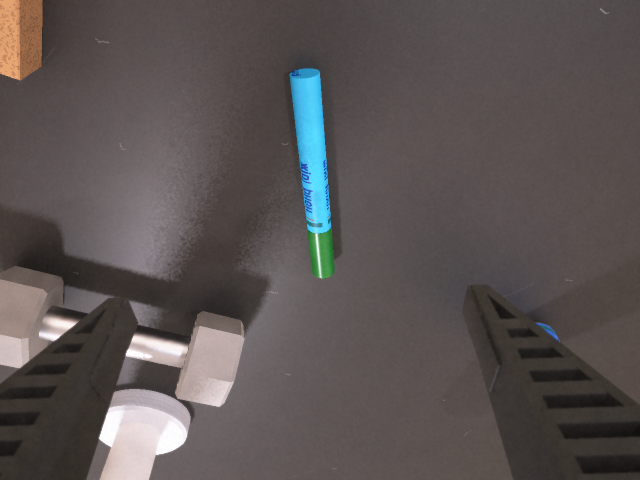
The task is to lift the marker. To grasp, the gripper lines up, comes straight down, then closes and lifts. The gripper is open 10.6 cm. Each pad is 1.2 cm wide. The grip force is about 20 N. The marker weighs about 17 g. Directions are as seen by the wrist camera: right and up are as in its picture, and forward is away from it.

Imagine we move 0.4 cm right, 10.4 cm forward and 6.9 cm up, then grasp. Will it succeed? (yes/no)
no

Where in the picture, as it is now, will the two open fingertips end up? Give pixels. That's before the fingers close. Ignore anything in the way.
(218, 155) and (410, 148)

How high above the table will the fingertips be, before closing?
2.3 cm

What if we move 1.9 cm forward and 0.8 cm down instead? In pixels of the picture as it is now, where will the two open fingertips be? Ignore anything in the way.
(155, 324) and (447, 314)

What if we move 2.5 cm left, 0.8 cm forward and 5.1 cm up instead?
(69, 156) and (381, 143)
